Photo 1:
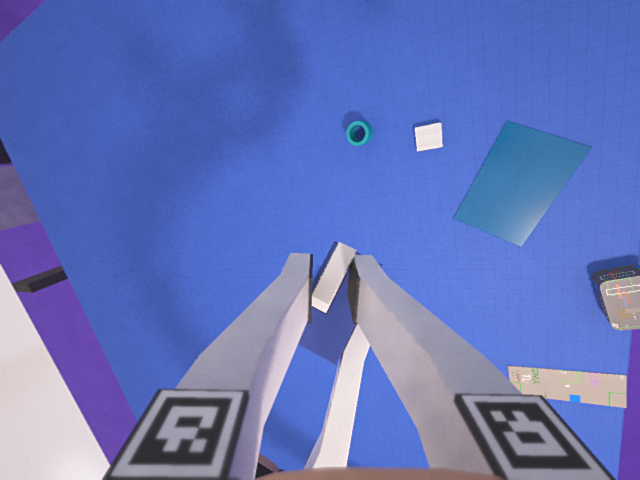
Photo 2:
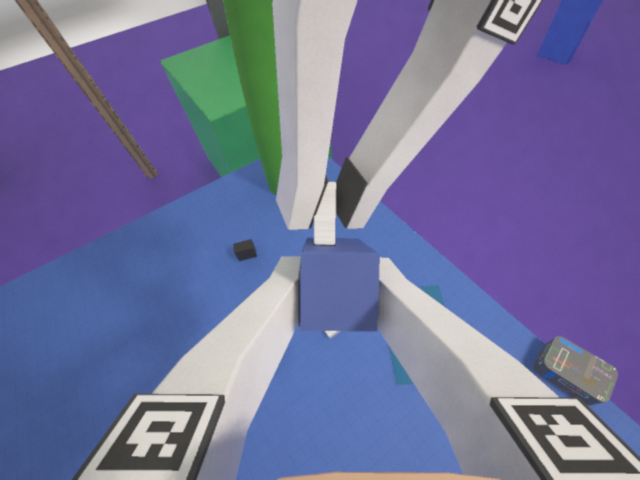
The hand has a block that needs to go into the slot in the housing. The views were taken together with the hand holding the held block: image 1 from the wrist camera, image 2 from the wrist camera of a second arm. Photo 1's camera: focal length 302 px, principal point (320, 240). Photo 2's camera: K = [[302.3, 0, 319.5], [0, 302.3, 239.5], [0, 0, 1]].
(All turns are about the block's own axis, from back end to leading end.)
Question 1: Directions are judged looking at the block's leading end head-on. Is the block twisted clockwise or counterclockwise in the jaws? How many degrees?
Counterclockwise, 26°
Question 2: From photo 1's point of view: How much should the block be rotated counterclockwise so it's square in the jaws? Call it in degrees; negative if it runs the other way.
26
